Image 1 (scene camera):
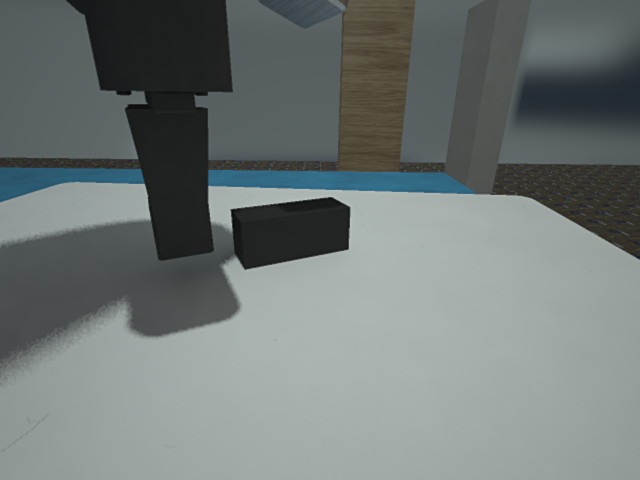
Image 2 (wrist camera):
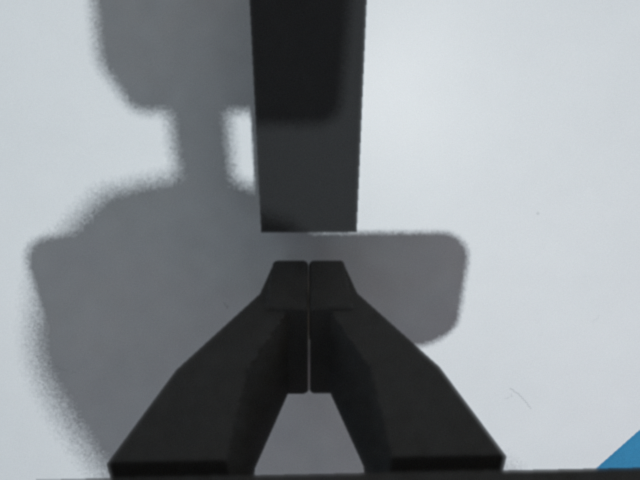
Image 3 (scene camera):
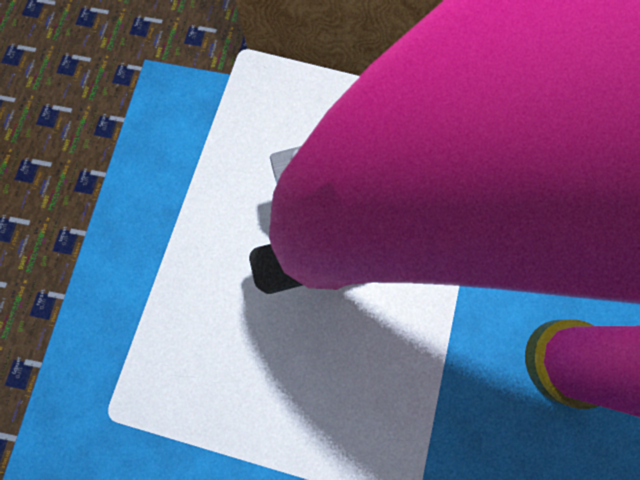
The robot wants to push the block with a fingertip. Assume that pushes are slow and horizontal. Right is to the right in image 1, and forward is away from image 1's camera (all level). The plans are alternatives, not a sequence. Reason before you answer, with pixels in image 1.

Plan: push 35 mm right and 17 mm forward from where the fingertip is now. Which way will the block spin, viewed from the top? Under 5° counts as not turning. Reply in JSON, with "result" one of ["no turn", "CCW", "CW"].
Center of mass: [291, 230]
Path: [184, 248] to [257, 237]
The line of the push goes through the center of mass.
That leaves almost no lever to turn it.
Answer: {"result": "no turn"}

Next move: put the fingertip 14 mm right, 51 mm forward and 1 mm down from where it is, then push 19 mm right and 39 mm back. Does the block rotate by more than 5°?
Center of mass: [291, 230]
Path: [233, 218] to [251, 241]
Looking along the push, its line passes 25 mm right of the center of mass.
Pushing on the right turns it counterclockwise.
Answer: Yes

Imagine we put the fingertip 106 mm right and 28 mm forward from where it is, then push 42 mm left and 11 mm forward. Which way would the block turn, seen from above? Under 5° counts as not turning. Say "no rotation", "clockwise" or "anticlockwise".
Center of mass: [291, 230]
Path: [378, 230] to [308, 223]
Looking along the push, its line passes 15 mm right of the center of mass.
Pushing on the right turns it counterclockwise.
Answer: anticlockwise

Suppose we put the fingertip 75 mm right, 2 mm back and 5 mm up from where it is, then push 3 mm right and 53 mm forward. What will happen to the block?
Center of mass: [291, 230]
Path: [328, 242] to [331, 210]
Looking along the push, its line passes 22 mm right of the center of mass.
Pushing on the right turns it counterclockwise.
Answer: It slides, and turns counterclockwise by about 45° (seen from above).

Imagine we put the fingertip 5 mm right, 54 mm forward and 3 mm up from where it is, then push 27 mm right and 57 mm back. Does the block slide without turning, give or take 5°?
Center of mass: [291, 230]
Path: [220, 210] to [245, 245]
Looking along the push, its line passes 32 mm right of the center of mass.
Pushing on the right turns it counterclockwise.
Answer: No.
